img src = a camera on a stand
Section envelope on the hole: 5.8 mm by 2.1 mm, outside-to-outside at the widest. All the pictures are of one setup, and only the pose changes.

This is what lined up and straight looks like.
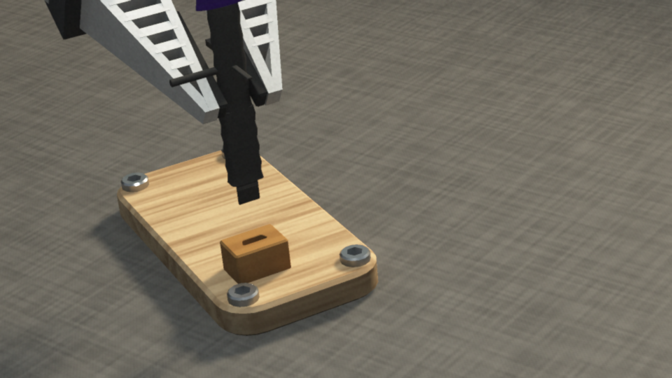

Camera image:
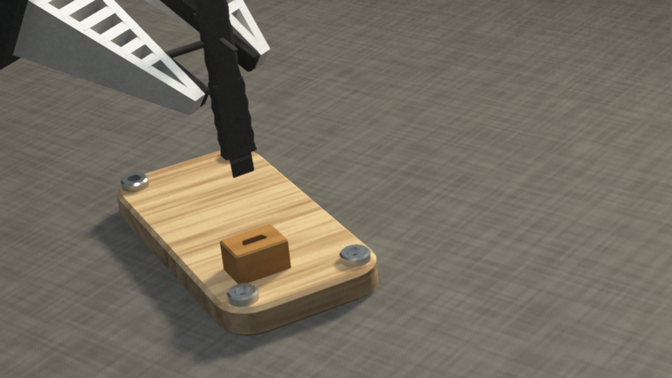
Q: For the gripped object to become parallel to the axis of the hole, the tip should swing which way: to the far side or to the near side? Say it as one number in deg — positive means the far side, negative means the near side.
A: -1

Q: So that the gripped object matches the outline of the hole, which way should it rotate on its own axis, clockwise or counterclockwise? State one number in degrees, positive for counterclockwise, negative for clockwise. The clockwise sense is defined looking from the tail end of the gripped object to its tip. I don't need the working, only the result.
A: +1

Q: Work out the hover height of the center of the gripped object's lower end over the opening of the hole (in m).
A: 0.016 m

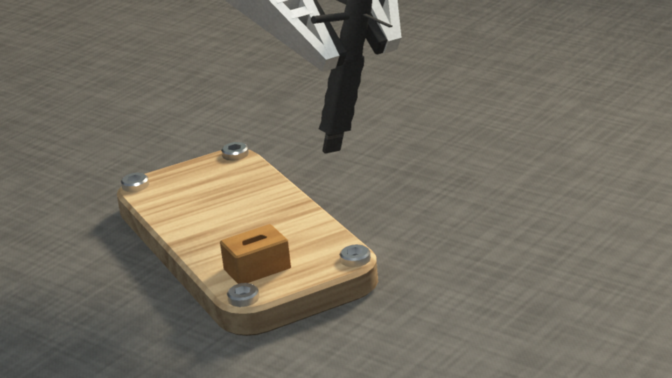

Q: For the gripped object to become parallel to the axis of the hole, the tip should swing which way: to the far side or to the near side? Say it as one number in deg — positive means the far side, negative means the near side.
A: +4

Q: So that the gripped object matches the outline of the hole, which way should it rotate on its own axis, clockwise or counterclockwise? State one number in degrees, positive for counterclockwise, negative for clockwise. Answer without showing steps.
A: -18

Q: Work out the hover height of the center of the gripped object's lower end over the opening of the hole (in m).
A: 0.014 m

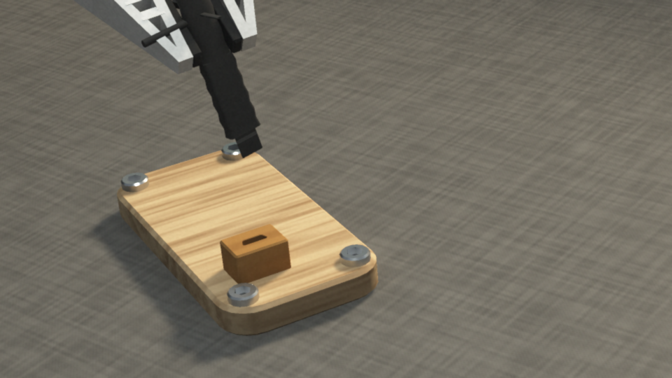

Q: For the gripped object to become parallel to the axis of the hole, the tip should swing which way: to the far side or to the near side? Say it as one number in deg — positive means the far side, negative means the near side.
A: +6

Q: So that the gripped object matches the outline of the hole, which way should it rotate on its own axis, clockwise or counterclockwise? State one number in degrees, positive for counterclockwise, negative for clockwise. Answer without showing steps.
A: -5

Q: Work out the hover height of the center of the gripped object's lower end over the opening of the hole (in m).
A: 0.022 m

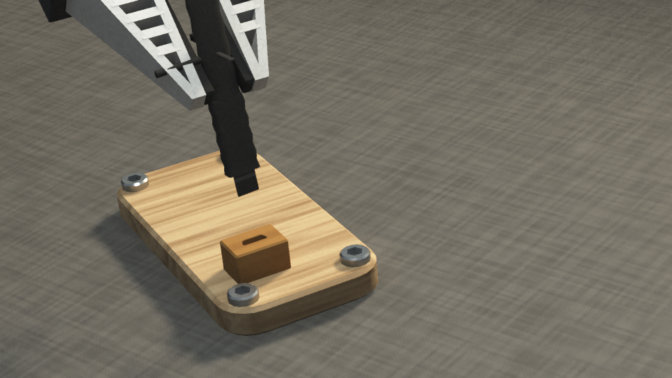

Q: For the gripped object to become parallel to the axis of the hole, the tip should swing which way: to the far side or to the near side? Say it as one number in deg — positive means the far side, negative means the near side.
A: +6

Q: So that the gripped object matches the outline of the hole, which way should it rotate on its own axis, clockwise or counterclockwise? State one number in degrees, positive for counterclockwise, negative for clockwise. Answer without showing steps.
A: -1

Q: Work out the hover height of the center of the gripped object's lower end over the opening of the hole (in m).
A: 0.012 m

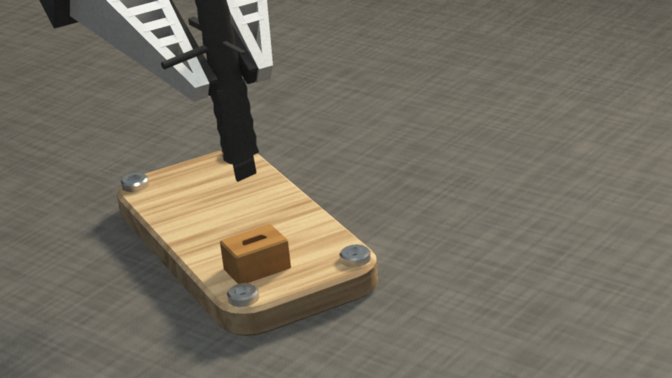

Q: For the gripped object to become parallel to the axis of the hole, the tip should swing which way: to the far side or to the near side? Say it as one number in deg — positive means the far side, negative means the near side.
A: -1

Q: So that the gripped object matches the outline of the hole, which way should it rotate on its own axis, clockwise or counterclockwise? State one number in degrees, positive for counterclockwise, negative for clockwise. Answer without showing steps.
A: -7

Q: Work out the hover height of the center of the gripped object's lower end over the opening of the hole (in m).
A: 0.016 m

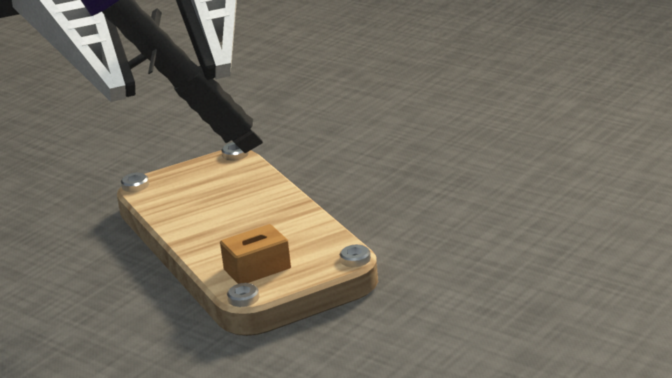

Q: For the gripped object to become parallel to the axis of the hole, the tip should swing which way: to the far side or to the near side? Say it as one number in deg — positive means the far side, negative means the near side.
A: -6

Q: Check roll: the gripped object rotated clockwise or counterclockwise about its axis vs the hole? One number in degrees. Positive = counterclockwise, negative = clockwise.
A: -33

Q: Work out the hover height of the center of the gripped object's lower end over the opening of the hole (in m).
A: 0.021 m

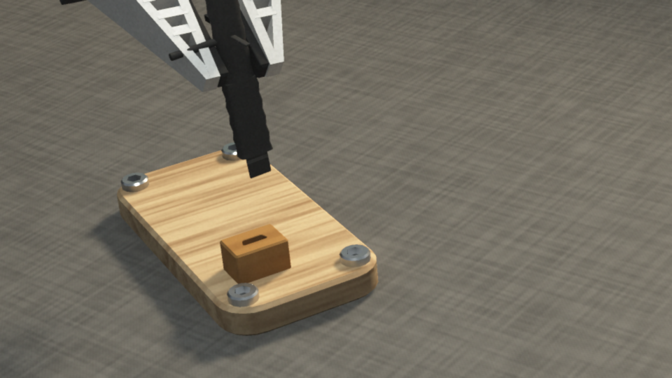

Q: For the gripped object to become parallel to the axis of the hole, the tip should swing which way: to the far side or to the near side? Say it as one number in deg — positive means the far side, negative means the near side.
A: +3

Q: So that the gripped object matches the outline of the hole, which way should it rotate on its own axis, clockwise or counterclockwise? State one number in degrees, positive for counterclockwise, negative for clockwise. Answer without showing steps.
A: 0

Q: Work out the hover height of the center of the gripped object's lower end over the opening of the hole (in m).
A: 0.015 m
